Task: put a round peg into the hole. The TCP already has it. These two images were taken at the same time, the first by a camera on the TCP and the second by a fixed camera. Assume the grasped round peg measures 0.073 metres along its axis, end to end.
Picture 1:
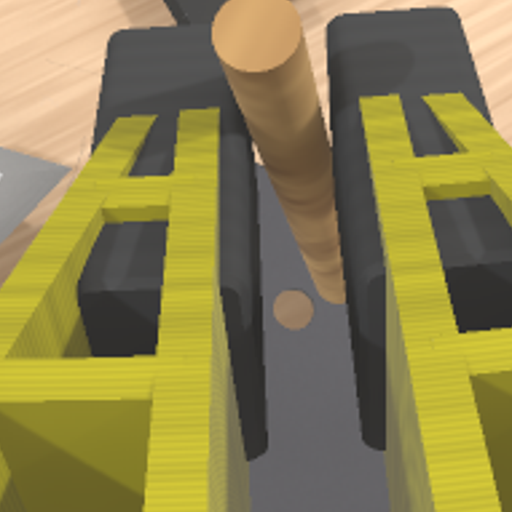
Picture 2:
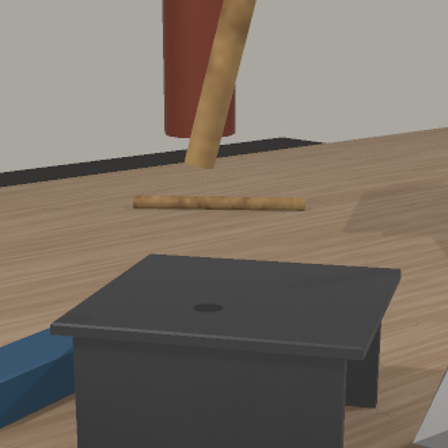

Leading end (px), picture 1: (338, 281)
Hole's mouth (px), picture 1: (294, 308)
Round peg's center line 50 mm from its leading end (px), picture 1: (295, 150)
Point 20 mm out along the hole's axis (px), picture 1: (315, 293)
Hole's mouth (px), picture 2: (207, 307)
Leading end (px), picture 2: (199, 164)
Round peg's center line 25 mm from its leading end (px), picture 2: (233, 25)
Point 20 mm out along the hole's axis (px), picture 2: (207, 204)
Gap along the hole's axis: 27.5 mm
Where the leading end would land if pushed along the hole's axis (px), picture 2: (199, 309)
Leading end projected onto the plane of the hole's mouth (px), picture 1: (305, 304)
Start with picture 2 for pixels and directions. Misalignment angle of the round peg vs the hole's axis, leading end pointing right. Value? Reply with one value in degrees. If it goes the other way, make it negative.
-14
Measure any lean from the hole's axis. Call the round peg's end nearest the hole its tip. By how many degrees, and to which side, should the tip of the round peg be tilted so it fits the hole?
14° to the right
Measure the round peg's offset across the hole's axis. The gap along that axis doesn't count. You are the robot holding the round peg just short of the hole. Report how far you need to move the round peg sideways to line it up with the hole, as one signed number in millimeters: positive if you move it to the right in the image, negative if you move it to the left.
+1.5 mm
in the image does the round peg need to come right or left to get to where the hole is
right
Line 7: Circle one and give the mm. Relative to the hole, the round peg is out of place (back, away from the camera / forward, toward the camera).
Forward, toward the camera, 0.9 mm
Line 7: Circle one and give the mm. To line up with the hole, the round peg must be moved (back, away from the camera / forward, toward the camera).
Back, away from the camera, 0.9 mm
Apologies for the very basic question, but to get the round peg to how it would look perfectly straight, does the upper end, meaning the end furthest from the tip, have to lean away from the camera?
Yes
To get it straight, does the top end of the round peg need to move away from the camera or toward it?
Away
